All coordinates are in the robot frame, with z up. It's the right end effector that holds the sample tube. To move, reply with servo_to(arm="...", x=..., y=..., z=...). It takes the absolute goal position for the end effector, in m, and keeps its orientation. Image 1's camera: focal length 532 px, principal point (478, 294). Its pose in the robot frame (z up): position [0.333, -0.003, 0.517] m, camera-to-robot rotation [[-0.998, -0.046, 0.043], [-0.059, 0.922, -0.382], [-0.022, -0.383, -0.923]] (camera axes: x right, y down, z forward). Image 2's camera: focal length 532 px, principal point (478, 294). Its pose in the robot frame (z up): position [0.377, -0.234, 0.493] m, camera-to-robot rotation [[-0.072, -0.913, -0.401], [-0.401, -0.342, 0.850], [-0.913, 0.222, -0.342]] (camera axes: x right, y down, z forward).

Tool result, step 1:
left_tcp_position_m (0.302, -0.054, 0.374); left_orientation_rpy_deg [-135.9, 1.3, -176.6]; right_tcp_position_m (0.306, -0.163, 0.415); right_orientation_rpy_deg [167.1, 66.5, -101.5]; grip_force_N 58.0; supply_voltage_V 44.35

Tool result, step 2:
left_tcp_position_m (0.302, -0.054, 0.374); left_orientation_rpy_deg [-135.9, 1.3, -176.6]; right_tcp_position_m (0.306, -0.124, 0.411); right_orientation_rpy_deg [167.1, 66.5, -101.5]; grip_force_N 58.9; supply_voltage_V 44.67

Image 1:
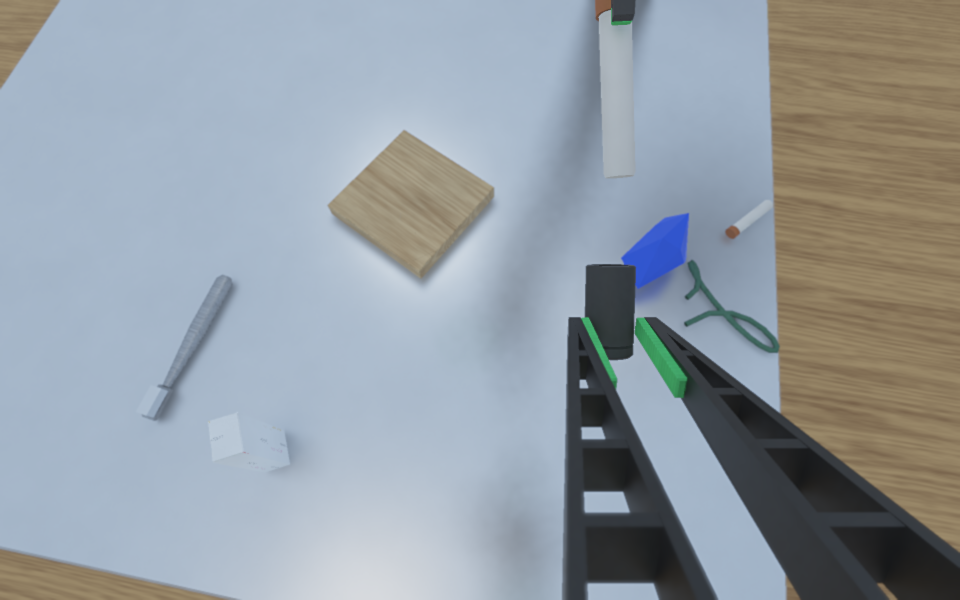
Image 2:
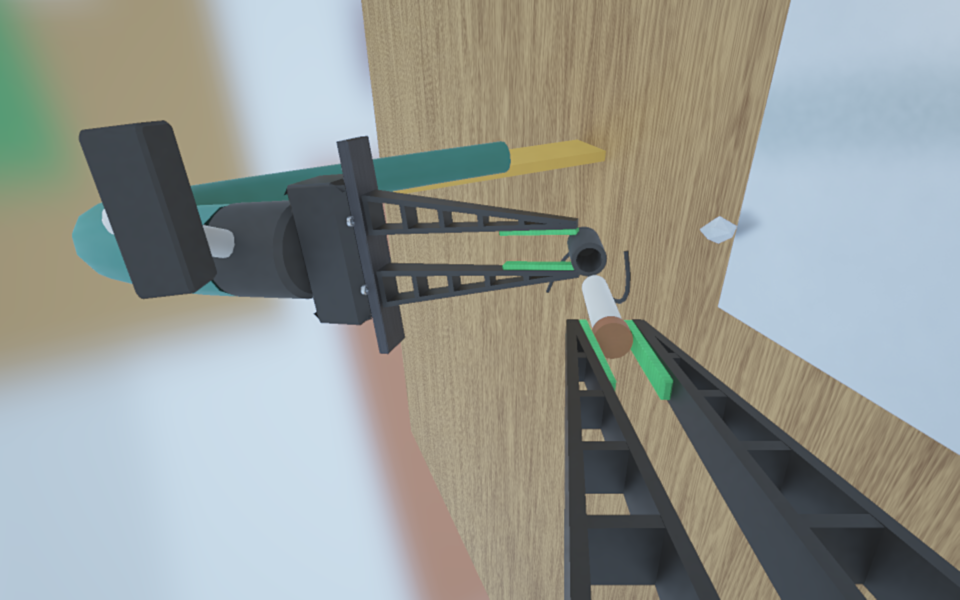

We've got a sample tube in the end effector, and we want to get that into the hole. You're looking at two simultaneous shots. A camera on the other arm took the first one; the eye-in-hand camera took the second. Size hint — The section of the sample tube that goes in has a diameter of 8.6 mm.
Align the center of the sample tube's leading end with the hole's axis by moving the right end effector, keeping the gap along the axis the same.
servo_to(arm="right", x=0.308, y=-0.124, z=0.410)

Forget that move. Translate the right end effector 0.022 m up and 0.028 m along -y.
servo_to(arm="right", x=0.306, y=-0.152, z=0.433)
